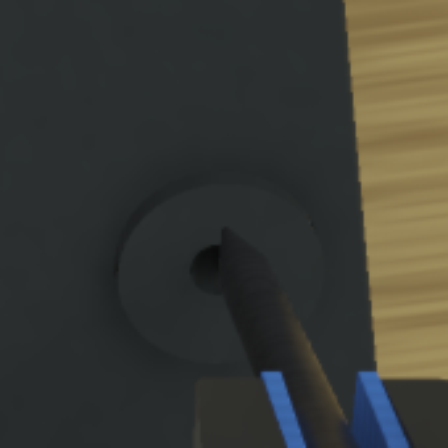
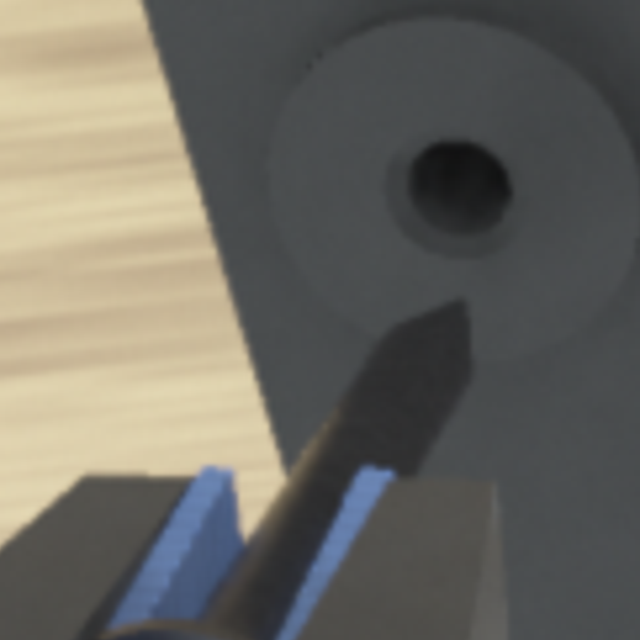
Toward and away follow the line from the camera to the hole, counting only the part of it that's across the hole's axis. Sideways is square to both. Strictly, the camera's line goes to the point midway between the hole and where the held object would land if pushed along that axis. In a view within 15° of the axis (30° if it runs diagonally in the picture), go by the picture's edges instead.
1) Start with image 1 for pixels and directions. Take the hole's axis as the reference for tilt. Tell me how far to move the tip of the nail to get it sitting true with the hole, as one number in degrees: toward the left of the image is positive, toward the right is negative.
-3.5°
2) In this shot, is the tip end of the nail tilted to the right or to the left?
It's tilted to the left.
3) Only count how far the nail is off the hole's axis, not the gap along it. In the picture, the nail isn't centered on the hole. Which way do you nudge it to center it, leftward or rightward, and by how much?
Leftward, 1.8 mm
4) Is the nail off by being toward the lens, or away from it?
Toward the lens, 6.0 mm.
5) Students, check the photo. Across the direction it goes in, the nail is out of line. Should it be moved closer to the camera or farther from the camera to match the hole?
Farther
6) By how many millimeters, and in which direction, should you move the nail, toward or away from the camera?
6.0 mm away from the camera
